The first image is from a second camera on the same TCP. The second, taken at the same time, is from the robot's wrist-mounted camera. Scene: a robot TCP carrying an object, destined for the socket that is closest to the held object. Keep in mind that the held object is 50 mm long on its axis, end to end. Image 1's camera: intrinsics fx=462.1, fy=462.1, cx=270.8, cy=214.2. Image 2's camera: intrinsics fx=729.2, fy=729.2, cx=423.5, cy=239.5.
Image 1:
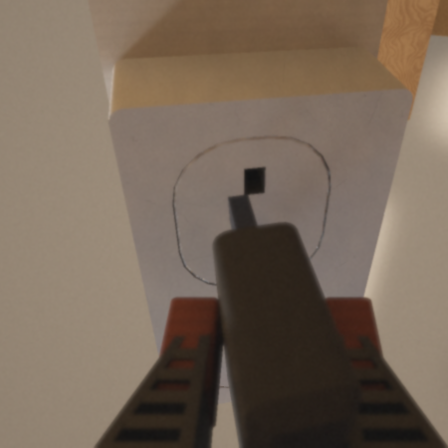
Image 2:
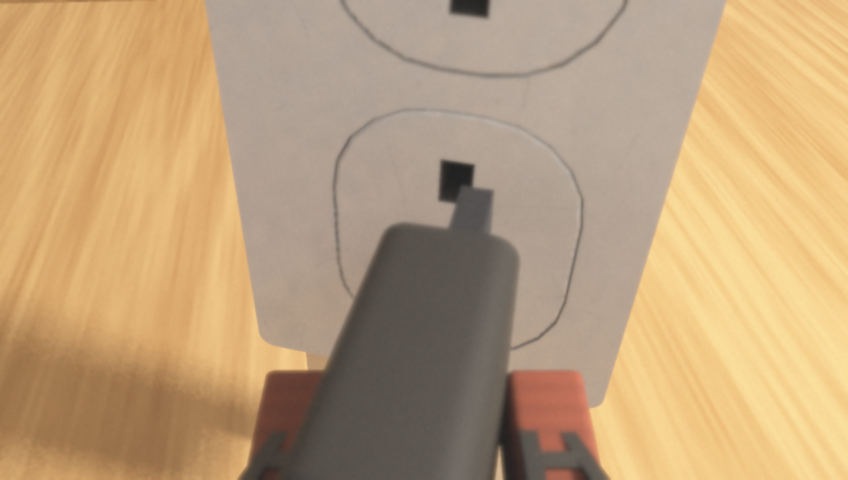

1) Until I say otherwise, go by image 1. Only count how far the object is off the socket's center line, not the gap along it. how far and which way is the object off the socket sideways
4.3 mm left
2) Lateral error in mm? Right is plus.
-4.3 mm
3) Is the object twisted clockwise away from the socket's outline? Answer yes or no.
No
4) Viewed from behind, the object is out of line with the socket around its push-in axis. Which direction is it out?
Counterclockwise
